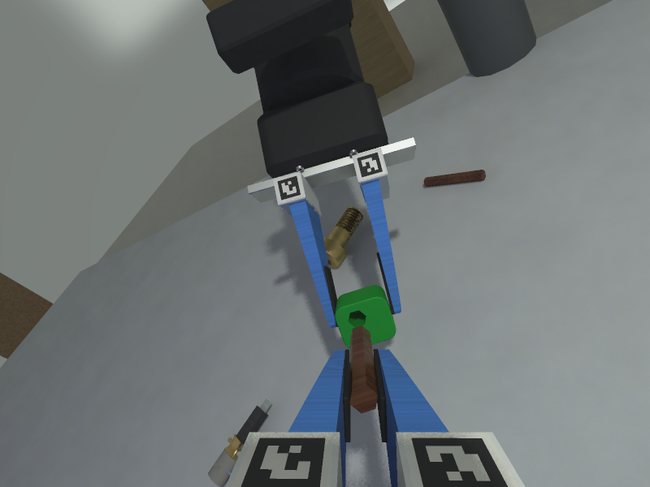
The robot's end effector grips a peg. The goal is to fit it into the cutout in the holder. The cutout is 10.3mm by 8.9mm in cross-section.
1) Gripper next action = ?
Tilt the peg's tail end 4.4 degrees away from the camera, pivoting on its leading end. Move the peg 1.3 mm left and 1.4 mm away from the camera. Then slide it straight in.
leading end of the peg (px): [360, 335]
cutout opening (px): [357, 318]
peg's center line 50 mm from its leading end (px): [363, 387]
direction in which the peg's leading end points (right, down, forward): [0.08, -0.11, 0.99]
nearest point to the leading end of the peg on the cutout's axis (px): [357, 338]
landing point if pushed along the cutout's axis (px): [359, 316]
